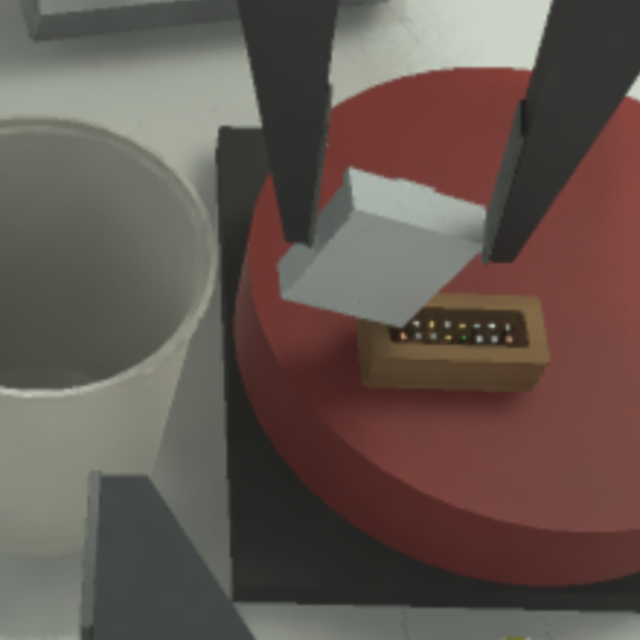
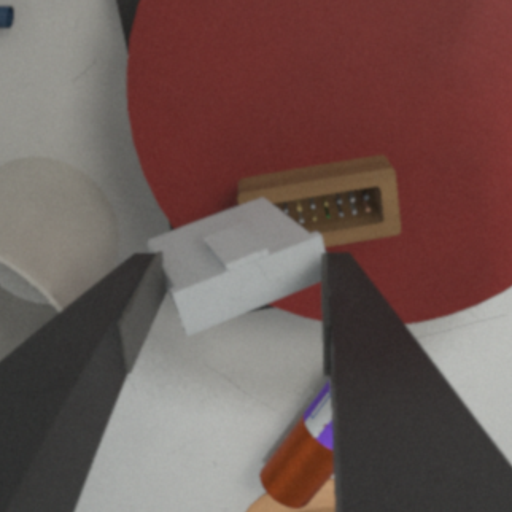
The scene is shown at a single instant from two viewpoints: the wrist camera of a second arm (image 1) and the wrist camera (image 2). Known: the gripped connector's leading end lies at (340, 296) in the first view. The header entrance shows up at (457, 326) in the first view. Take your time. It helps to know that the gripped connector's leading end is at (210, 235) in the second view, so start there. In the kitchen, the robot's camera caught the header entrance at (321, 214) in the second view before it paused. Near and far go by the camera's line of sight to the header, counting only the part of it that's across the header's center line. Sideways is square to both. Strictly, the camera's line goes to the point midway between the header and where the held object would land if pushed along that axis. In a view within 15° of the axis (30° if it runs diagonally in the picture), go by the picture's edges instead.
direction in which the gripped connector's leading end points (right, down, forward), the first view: [-0.39, 0.41, 0.82]
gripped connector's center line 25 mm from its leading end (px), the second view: (251, 281)
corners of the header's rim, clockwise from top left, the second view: (255, 206), (380, 185), (384, 222), (263, 243)
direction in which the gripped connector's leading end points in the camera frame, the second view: [-0.42, -0.40, 0.81]
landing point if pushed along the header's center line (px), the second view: (212, 225)
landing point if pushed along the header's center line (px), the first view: (334, 313)
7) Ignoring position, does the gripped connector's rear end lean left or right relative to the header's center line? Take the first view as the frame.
right
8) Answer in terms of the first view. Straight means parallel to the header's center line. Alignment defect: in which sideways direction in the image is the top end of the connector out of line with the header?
Right
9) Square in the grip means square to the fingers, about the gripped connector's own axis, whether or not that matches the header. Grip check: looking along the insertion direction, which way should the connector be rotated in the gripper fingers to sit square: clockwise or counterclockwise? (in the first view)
Clockwise
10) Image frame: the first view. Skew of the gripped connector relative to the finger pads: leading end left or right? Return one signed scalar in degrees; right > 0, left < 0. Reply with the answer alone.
-25
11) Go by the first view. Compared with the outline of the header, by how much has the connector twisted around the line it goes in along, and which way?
Anticlockwise, 3°.
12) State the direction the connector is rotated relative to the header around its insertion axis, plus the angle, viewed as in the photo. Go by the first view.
counterclockwise, 3°
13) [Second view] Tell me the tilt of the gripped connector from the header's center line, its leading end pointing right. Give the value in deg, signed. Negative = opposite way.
-20
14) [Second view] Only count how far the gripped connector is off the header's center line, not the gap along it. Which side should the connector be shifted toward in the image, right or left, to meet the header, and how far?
Right, 24.0 mm
